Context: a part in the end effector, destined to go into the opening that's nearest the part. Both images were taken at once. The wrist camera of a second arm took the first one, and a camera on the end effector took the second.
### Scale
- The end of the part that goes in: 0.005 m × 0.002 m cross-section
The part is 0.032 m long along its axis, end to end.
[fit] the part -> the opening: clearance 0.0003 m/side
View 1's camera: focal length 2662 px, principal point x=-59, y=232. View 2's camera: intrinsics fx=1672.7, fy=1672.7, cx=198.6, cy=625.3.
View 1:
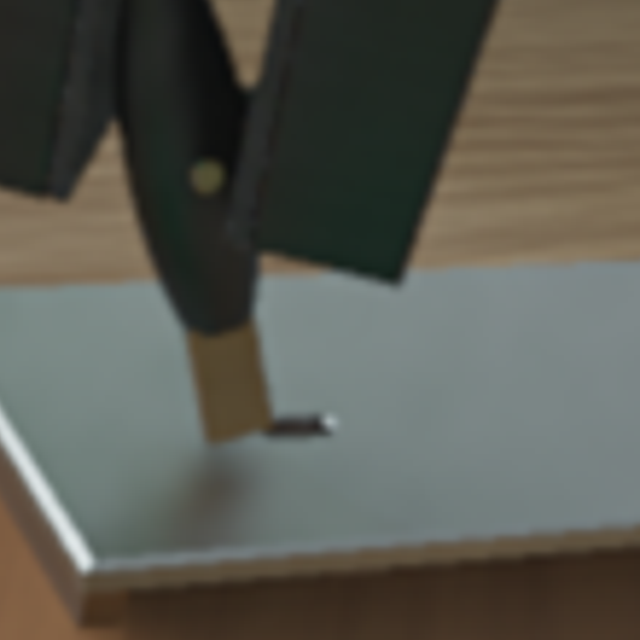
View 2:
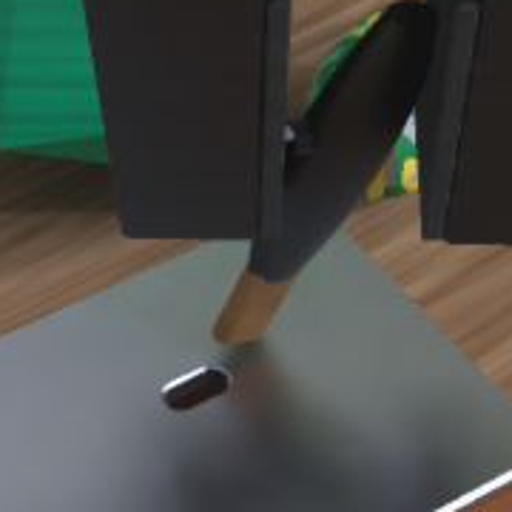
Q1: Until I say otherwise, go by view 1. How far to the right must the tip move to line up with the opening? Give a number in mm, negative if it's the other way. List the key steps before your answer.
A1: Tip at x=239, y=431, opening at x=293, y=425
Gap along the axis ≈ 1.3 mm
Pushed straight in, it lands at x=235, y=448
Its miss has a component of 51.9 px to the left
Scale that way ≈ 15.3 px/mm
Offset = 51.9 / 15.3 = 3.4 mm
=> 3.4
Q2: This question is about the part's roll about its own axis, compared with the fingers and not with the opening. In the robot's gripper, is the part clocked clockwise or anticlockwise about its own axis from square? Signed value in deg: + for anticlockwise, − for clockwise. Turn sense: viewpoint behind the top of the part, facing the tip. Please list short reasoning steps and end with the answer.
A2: Across its tip, its midline runs from x=204, y=442 to x=273, y=421
Square in the fingers, that would run from x=202, y=433 to x=276, y=429
So it's rolled about 32° anticlockwise
=> 32
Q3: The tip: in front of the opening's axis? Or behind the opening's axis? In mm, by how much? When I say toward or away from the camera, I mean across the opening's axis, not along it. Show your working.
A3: View 1: tip at x=239, y=431, opening at x=293, y=425
View 2: tip at x=237, y=332, opening at x=196, y=388
Let g be the gap along the axis, d the offset away from view 1's camera, and s the offset to the right in view 1
s ≈ -3.4 mm
In view 1 it looks -1.2 mm out along the axis: 0.87 g + 0.5 d + 0.01 s = -1.2
In view 2 it looks 4.3 mm out along the axis: 0.66 g - 0.75 d - 0.02 s = 4.3
Solving: g = 1.3 mm, d = -4.5 mm
=> in front, 4.5 mm
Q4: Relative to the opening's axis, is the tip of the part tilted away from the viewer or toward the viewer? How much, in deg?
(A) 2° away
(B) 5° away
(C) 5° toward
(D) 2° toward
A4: D
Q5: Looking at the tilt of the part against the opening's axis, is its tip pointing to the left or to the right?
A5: right
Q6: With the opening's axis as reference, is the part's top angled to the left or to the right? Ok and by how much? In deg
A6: left, 20°
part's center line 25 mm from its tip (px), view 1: x=174, y=72
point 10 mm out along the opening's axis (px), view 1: x=323, y=295
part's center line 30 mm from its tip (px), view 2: x=403, y=35
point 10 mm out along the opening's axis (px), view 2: x=195, y=296
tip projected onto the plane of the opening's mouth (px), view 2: x=237, y=343
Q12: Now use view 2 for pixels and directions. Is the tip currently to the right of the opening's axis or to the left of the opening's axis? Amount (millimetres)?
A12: right, 3.2 mm
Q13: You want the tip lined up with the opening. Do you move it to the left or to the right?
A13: left
